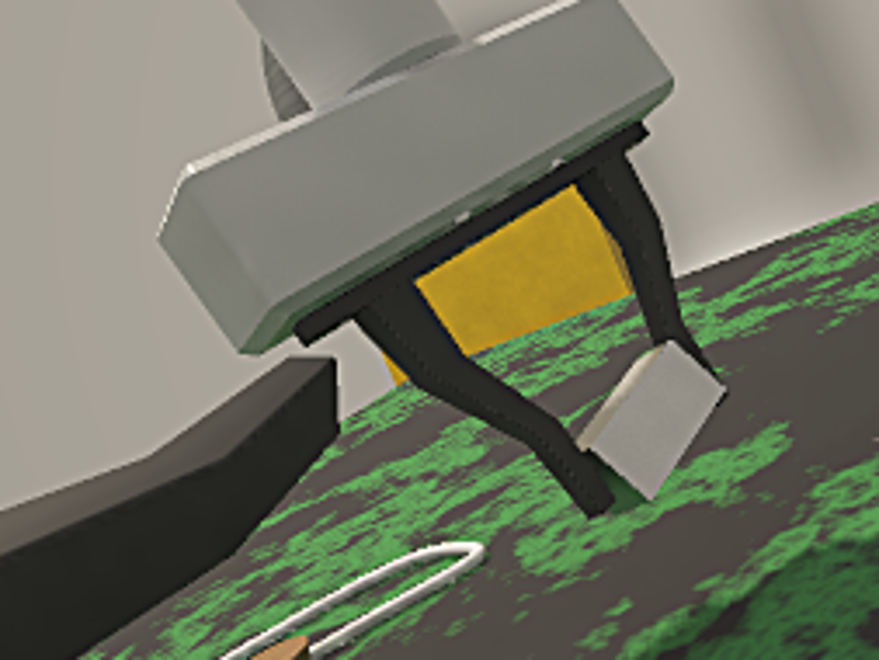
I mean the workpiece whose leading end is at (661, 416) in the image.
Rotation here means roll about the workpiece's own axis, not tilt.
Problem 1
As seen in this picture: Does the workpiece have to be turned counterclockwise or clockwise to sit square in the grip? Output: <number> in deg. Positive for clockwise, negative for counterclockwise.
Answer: 12

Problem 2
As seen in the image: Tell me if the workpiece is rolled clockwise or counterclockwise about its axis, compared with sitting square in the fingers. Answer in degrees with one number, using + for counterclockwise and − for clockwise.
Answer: 12

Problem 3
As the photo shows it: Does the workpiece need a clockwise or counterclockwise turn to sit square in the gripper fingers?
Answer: Clockwise
